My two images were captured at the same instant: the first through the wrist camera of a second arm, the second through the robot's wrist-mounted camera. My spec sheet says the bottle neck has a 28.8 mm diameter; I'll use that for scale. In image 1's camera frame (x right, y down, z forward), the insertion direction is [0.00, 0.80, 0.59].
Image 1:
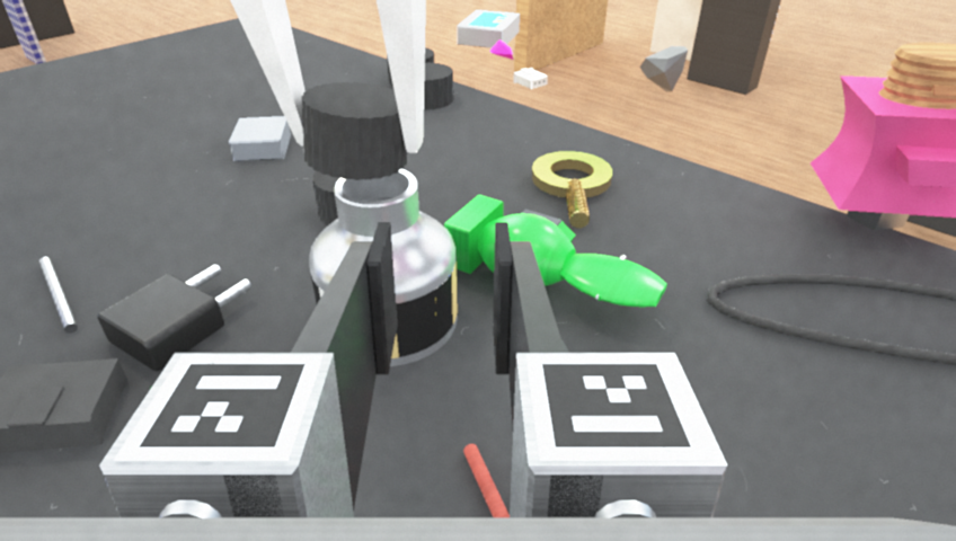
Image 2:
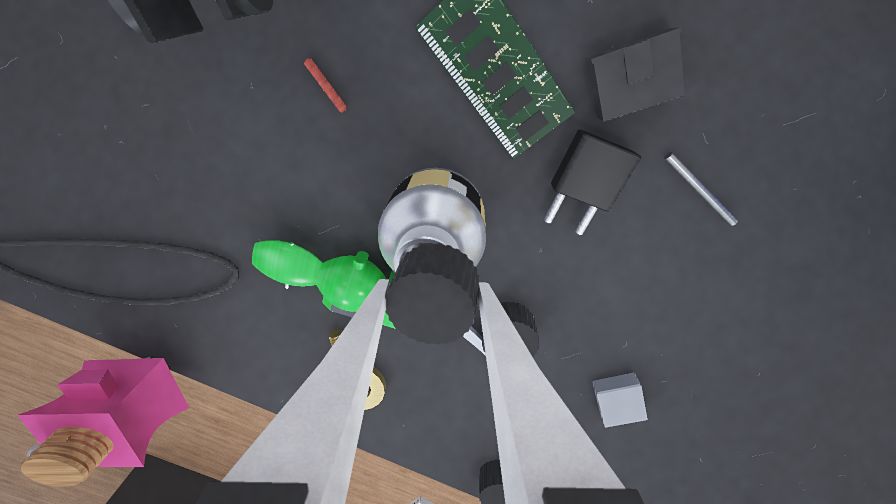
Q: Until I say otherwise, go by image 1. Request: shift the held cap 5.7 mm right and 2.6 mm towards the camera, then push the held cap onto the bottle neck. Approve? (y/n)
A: No. Tilt the held cap's back end 7° left and 2° towards the camera, pivoting on its leading end. Then make that move, and slide it straight on.
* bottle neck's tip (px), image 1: (375, 184)
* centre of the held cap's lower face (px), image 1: (356, 158)
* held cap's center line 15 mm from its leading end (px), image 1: (356, 115)
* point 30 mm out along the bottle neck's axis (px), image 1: (367, 101)
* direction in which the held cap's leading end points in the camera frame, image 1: [-0.10, 0.83, 0.54]
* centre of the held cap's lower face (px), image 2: (438, 278)
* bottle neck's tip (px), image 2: (425, 267)
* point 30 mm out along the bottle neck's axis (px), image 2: (417, 306)
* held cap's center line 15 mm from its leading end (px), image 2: (431, 301)
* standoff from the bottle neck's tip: 9.3 mm
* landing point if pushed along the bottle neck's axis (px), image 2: (439, 267)
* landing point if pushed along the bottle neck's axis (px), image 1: (359, 182)

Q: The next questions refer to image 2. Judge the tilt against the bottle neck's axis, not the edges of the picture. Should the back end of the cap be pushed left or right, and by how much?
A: Right, 4°

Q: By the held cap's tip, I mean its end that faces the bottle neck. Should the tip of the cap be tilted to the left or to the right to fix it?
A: The tip should be tilted to the left.
